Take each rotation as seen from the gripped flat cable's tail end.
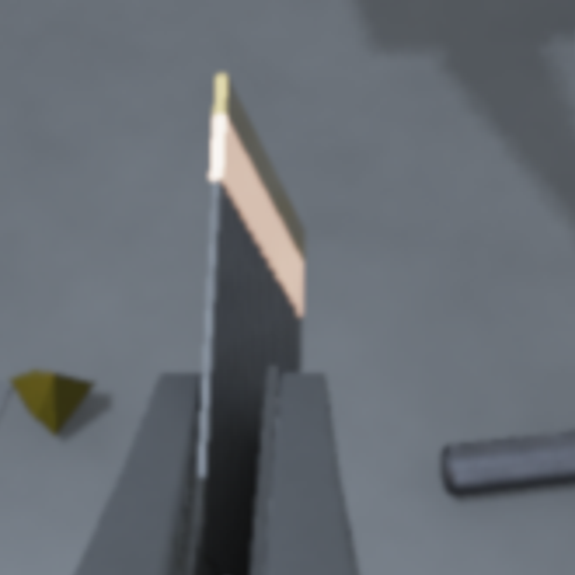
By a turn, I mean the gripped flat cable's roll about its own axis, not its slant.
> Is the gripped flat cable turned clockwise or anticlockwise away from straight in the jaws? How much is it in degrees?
Anticlockwise, 14 deg
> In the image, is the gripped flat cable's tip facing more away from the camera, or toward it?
Away
